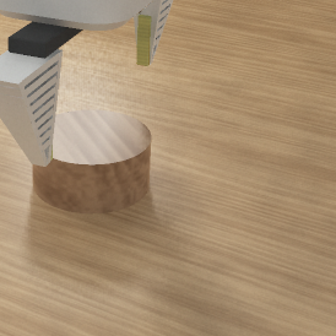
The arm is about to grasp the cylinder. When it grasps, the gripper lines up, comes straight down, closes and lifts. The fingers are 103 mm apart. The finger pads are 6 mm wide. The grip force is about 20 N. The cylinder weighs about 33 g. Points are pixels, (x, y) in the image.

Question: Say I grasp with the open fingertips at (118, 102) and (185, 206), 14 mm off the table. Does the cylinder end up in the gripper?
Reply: No
